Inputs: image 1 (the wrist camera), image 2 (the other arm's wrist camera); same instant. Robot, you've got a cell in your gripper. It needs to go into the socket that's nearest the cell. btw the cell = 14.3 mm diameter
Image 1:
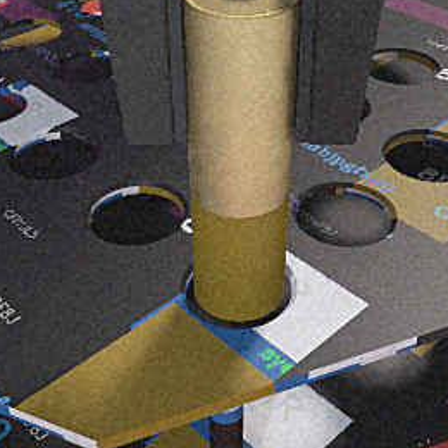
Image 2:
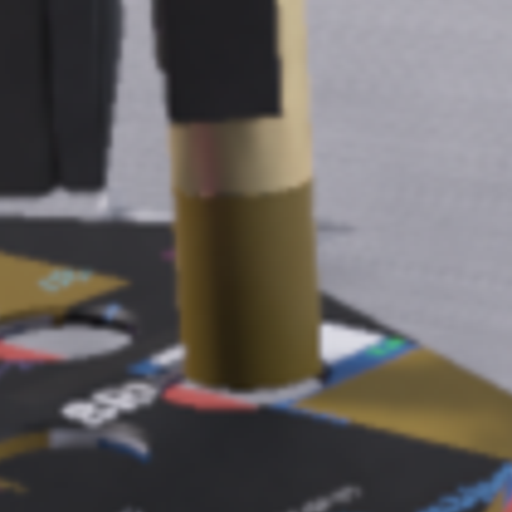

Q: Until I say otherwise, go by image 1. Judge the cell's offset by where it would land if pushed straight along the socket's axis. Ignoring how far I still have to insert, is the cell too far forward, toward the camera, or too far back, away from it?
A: It's too far forward.
